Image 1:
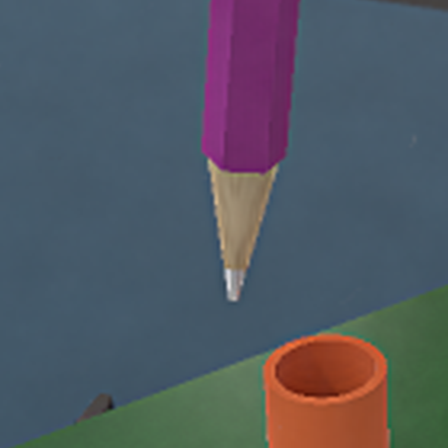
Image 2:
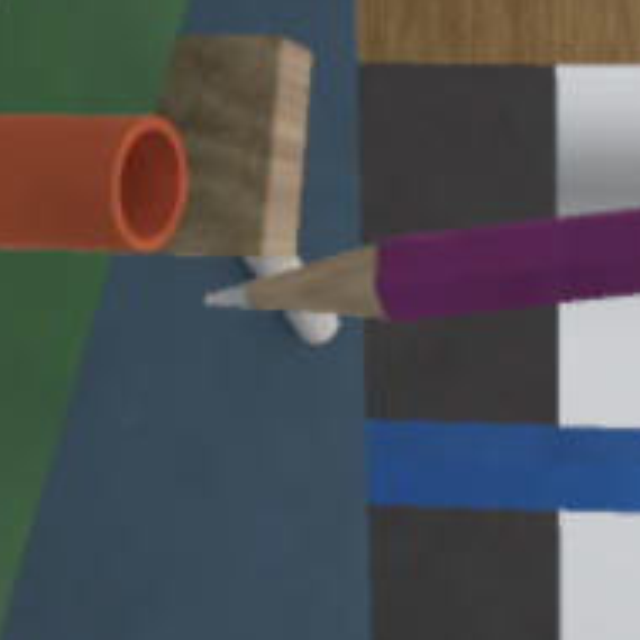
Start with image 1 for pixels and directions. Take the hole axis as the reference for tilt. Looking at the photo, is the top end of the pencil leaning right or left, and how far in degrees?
Right, 6.8°
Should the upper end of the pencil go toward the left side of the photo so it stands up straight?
Yes
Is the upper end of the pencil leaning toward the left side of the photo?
No
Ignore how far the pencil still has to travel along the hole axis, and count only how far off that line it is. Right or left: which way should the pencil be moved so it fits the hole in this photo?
right
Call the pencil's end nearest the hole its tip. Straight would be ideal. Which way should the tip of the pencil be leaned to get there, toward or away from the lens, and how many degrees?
Toward the lens, 4.0°
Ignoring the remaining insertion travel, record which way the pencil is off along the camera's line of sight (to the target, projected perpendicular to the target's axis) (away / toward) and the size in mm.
Away, 8 mm
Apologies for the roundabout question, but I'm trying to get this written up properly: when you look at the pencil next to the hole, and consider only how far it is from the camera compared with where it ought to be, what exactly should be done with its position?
Move it closer to the camera
